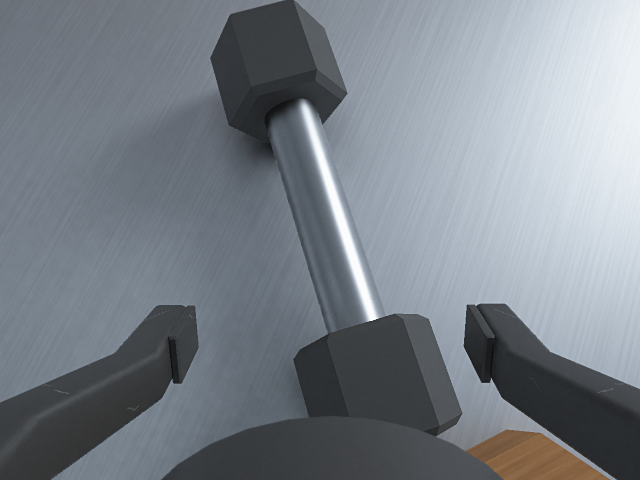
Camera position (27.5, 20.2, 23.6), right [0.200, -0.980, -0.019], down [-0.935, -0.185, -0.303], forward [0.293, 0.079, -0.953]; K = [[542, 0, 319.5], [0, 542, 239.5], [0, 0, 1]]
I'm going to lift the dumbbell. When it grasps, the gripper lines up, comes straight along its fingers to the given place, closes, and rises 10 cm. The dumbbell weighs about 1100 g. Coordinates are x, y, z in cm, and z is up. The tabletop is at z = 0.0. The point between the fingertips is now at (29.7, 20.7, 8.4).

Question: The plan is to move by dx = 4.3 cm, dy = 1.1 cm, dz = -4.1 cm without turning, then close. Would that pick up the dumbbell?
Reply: No

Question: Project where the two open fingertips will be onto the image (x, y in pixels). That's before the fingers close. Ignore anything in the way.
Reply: (224, 225) and (423, 223)

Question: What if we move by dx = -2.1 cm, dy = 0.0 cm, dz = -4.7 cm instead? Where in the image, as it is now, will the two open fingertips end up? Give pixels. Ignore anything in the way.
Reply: (212, 405) and (426, 405)

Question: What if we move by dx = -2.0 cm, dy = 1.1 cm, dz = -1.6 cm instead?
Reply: (157, 393) and (408, 393)

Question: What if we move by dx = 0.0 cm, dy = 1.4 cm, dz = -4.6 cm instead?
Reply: (190, 338) and (396, 337)

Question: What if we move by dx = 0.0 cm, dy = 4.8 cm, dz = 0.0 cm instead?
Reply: (38, 293) and (297, 292)

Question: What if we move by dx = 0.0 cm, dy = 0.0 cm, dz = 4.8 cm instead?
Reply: (141, 290) and (521, 288)

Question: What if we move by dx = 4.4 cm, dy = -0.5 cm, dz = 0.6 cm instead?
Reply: (248, 179) and (505, 177)

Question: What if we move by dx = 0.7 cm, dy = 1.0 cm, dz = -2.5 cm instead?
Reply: (191, 312) and (419, 311)
